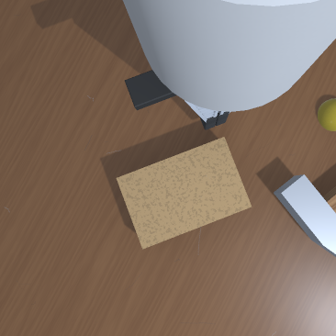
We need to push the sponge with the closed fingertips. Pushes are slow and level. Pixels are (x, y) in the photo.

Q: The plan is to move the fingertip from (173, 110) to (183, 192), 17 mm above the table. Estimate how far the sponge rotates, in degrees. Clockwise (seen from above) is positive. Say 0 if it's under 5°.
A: 0
